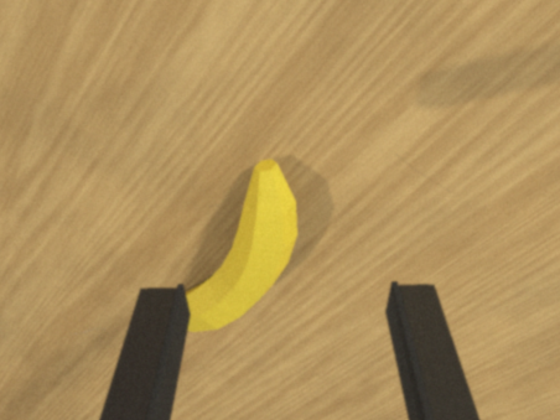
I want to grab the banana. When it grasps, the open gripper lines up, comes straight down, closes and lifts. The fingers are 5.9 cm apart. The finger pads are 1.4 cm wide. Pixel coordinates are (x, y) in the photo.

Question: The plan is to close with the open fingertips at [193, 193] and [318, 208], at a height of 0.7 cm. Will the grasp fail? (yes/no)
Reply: no
